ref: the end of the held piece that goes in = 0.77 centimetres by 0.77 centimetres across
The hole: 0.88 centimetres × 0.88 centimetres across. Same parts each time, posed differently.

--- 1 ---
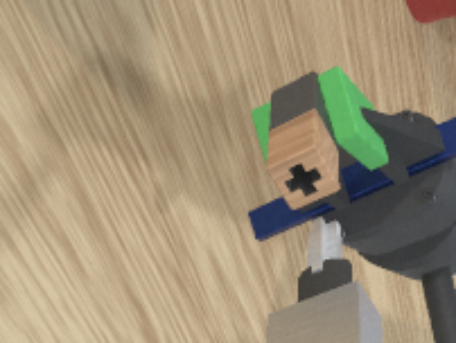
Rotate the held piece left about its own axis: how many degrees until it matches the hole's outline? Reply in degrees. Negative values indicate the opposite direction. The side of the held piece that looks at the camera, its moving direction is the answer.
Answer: -1

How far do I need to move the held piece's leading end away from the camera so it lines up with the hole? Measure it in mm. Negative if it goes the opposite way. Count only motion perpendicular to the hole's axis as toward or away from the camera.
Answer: -5.1

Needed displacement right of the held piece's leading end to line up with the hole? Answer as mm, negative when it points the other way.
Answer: -5.1

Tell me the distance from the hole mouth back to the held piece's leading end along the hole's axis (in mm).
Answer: 12.0

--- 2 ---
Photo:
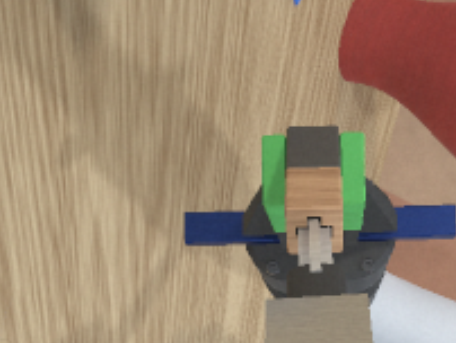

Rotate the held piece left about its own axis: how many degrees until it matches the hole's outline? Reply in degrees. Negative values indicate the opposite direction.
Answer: -2

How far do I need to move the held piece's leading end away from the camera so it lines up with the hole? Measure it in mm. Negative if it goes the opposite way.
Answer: +0.2

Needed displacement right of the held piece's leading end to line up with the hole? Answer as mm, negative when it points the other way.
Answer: 0.0

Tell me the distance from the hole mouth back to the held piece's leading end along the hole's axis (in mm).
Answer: 0.2

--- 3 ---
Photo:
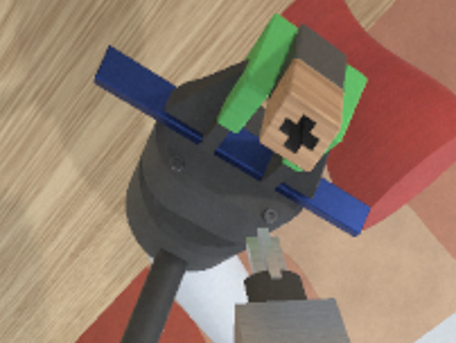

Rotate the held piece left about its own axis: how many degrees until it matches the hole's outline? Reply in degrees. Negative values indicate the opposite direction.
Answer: -26

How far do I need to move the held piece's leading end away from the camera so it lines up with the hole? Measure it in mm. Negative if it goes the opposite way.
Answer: -23.9

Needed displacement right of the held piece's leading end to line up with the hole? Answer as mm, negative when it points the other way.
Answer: +4.4

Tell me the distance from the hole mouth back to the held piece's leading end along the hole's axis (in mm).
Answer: 7.9

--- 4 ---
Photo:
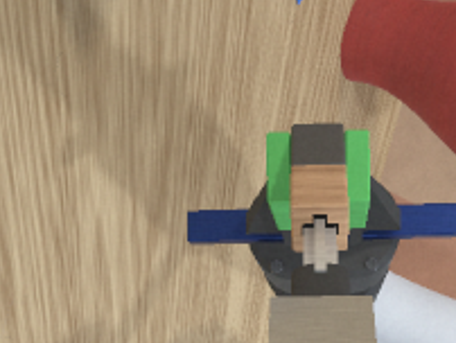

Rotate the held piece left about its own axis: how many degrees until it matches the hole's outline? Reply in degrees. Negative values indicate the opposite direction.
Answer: 0

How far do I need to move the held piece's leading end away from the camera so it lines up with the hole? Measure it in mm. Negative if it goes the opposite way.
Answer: -0.5

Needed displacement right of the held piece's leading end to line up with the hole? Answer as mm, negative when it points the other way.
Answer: 0.0

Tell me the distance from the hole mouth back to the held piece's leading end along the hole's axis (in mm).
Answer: 0.2
